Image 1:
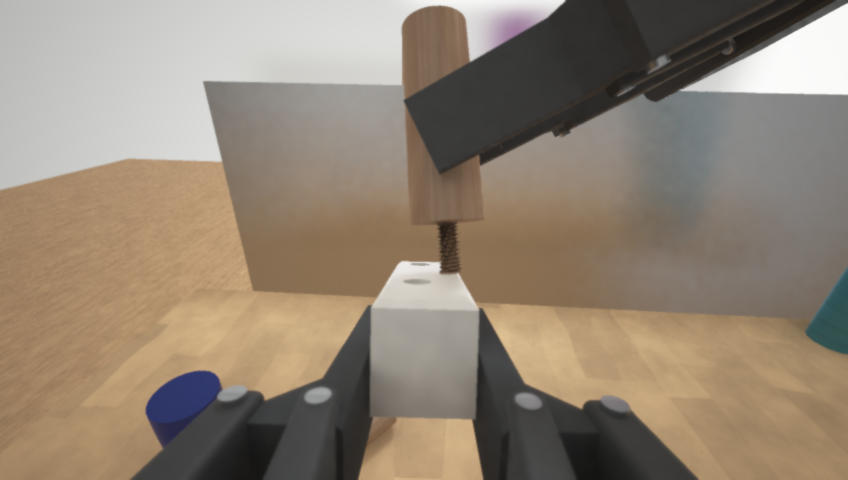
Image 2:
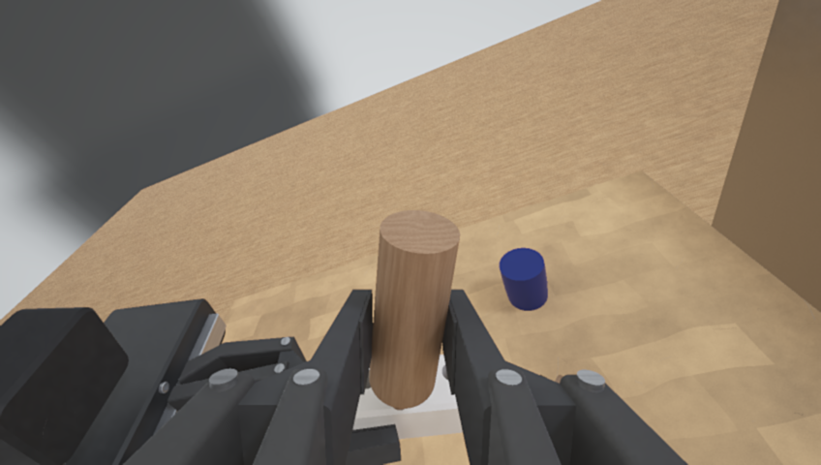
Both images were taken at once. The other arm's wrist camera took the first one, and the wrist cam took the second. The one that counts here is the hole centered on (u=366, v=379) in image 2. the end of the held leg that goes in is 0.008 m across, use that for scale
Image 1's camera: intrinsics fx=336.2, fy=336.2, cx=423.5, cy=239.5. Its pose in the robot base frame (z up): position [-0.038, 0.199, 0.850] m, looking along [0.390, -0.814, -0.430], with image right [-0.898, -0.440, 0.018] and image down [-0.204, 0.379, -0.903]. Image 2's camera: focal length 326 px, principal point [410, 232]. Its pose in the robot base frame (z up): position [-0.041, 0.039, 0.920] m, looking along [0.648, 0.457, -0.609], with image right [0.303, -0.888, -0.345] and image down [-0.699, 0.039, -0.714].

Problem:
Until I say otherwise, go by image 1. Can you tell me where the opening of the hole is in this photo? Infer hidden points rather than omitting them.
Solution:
[417, 281]
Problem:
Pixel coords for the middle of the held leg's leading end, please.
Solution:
[450, 273]
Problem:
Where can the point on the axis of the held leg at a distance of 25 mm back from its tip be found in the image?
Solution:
[445, 199]
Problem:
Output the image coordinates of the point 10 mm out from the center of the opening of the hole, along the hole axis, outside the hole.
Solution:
[418, 248]
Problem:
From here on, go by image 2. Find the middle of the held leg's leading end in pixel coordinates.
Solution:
[399, 401]
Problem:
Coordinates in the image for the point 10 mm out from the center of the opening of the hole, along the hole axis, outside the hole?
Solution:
[365, 367]
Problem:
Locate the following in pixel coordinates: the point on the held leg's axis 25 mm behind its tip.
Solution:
[404, 363]
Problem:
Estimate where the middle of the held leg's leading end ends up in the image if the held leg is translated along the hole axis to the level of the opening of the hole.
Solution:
[399, 402]
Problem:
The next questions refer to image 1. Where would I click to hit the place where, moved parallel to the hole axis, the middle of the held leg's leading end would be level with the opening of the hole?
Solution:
[450, 274]
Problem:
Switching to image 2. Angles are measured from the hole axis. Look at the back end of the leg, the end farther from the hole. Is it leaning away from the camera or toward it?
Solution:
Away
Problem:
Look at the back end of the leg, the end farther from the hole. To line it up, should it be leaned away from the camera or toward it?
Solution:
Toward it
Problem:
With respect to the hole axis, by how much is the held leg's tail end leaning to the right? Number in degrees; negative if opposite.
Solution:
4
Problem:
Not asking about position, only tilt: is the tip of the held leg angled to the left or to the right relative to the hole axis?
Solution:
left
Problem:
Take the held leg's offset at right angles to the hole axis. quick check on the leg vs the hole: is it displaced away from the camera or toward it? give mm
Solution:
toward the camera, 11 mm
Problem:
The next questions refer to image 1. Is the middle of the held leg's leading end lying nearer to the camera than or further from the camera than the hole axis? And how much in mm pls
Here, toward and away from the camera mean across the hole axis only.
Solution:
14 mm further
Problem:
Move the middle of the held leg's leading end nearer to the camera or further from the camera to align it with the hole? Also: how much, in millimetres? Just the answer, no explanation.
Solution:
14 mm nearer
